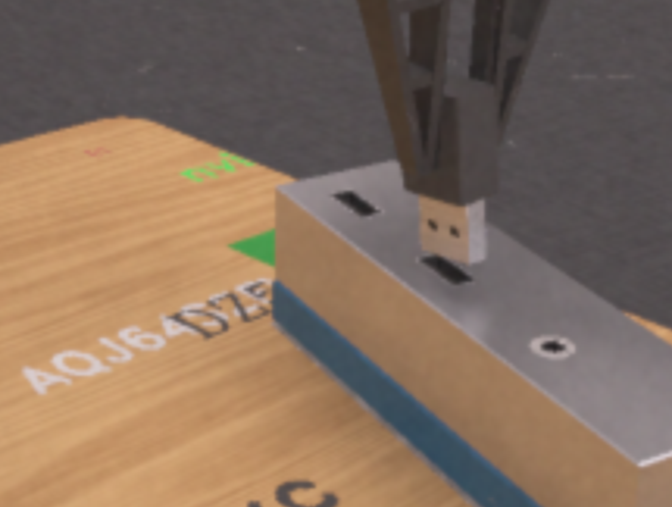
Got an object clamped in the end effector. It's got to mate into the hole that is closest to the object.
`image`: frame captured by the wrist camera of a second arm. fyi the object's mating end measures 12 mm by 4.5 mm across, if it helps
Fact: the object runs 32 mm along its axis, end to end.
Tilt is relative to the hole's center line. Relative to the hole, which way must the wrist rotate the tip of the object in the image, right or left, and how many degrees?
Left, 4.3 degrees
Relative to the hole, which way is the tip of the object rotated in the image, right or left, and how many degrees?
Right, 4.3 degrees
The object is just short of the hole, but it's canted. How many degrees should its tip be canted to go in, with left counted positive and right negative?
+4.3°
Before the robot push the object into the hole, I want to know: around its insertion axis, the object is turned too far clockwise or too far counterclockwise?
Too far counterclockwise
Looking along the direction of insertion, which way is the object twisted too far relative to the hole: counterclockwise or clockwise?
counterclockwise
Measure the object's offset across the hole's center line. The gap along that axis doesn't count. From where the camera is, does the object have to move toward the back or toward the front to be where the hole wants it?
back
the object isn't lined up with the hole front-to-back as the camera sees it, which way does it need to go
back, away from the camera
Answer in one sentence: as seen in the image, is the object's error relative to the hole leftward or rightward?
Its error is rightward.
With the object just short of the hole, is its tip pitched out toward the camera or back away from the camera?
Out toward the camera
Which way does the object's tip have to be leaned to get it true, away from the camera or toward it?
Away
